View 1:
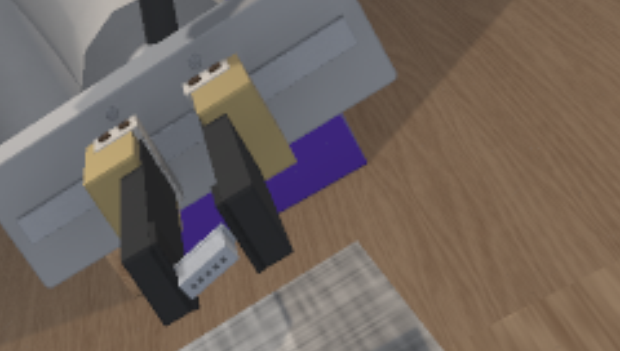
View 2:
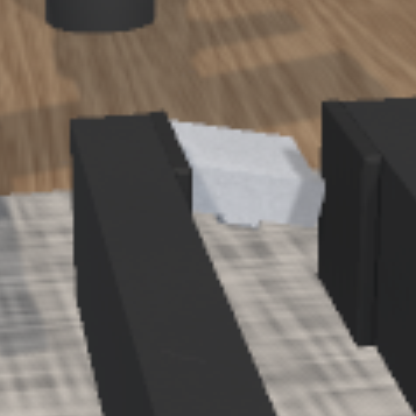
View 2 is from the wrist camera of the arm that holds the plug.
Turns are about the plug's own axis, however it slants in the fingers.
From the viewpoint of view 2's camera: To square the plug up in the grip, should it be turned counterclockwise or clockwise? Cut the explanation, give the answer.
counterclockwise
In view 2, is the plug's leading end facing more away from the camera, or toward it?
away
